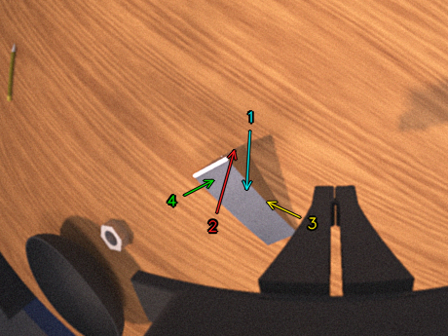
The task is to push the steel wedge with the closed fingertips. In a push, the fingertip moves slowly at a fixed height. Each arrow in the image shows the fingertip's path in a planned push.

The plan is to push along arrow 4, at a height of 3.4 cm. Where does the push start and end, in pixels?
From (184, 195) to (212, 180)

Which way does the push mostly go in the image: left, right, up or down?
right

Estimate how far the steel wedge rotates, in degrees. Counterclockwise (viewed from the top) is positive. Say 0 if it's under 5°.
-19
